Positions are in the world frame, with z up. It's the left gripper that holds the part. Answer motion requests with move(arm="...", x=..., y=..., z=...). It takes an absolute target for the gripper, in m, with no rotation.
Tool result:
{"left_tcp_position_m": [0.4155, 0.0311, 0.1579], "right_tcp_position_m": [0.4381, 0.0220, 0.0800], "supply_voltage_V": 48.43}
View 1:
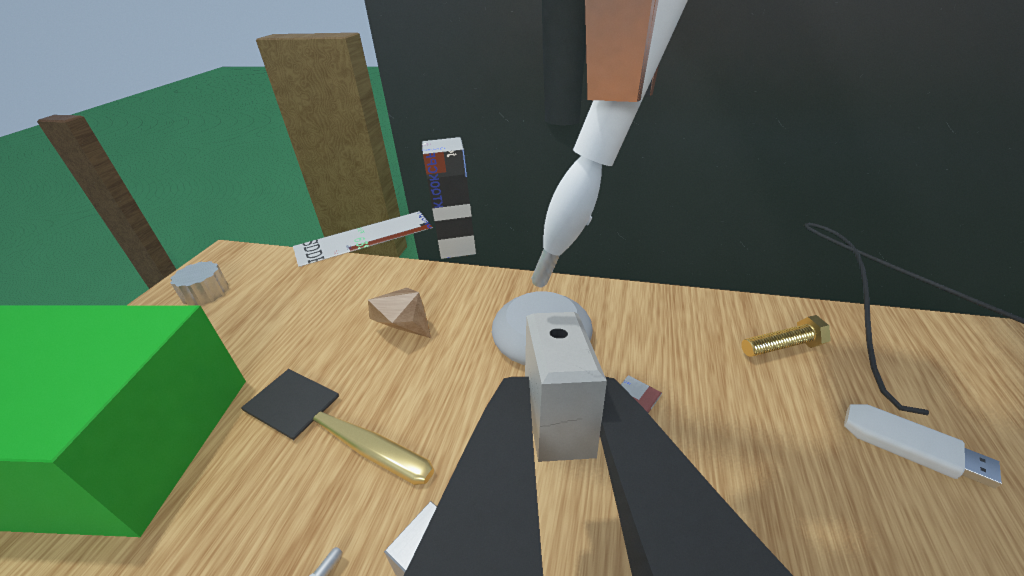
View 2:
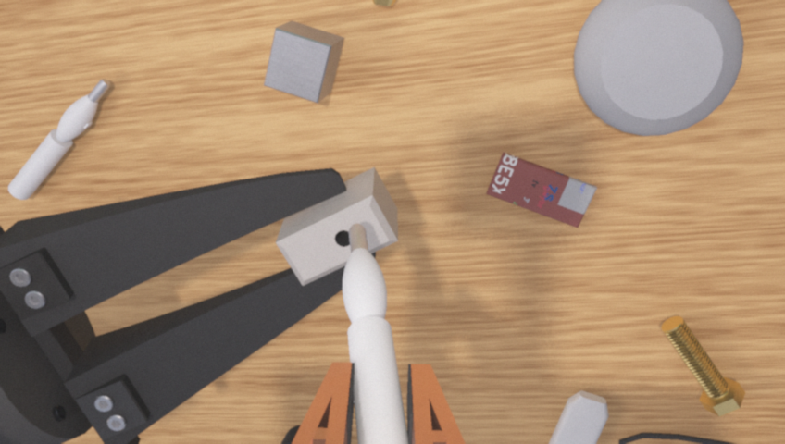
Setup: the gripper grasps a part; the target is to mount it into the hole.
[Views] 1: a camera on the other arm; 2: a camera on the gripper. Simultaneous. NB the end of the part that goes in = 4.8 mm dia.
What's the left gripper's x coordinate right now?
0.4155 m
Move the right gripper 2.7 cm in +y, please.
move(arm="right", x=0.4381, y=0.0490, z=0.0800)
